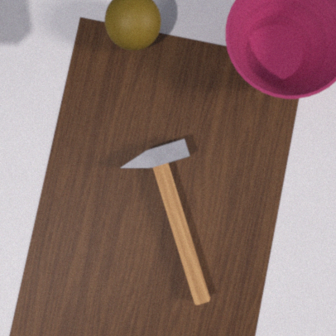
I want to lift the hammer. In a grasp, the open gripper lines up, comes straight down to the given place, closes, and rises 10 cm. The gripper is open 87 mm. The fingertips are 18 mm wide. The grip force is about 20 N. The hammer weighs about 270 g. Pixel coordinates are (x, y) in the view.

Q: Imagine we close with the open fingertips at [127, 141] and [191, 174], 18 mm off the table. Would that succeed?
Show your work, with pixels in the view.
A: Way in: clear.
The fingers overlap it by 3 mm from their tips.
Width at the pads: 44 mm
Once gripped, the pads press on it head-on.
Weight: about 270 g
Center of mass: [162, 165], 11 mm horizontally from the middle of where it's gripped
The pads can hold that.
Answer: Yes.
